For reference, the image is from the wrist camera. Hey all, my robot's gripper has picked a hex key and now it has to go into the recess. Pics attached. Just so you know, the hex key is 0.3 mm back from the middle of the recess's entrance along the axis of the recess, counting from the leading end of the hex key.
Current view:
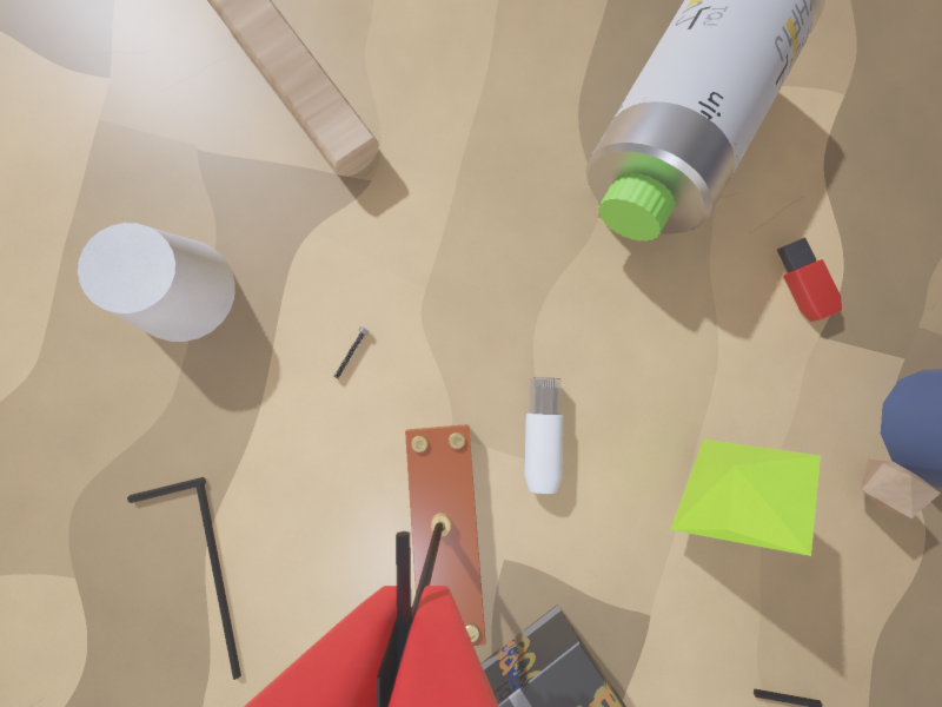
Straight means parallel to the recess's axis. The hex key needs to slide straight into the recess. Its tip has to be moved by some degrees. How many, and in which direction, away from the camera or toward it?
4.7 degrees, away from the camera.
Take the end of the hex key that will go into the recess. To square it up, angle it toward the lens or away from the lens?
Away from the lens
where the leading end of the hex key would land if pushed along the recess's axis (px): (439, 525)
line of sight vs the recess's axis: 15.6°
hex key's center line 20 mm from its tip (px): (433, 548)
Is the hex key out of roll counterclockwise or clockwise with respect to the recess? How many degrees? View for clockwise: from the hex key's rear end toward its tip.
Can't tell exactly from this view: probably between 30.0° clockwise and 2.0° counterclockwise. I'd look again from closer, or from another side.
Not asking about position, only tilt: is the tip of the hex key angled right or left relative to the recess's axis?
right
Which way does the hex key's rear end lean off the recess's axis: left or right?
left
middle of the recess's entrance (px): (441, 526)
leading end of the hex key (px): (439, 526)
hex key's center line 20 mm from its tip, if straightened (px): (439, 543)
